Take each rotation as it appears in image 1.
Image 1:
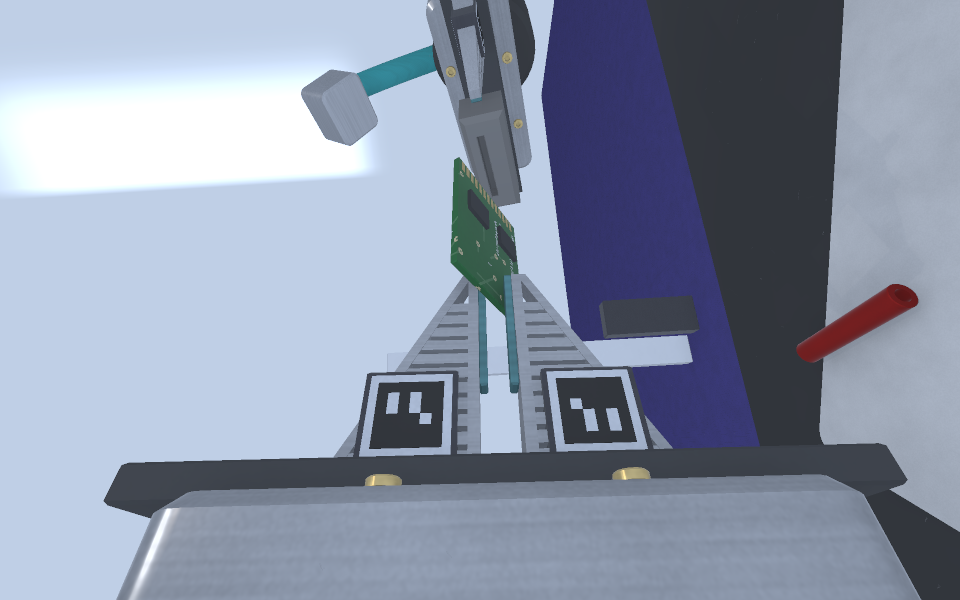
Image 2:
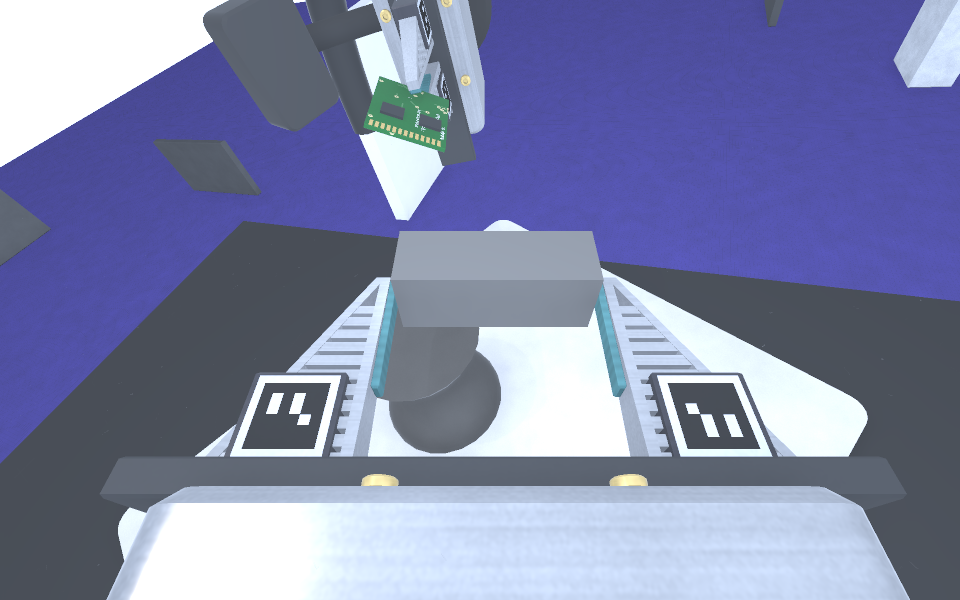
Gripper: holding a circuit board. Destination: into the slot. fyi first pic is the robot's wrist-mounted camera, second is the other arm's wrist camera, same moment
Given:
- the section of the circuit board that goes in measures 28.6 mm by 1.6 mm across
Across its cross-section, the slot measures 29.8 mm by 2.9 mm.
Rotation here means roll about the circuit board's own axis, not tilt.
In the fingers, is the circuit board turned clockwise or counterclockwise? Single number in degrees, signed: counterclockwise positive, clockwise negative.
32
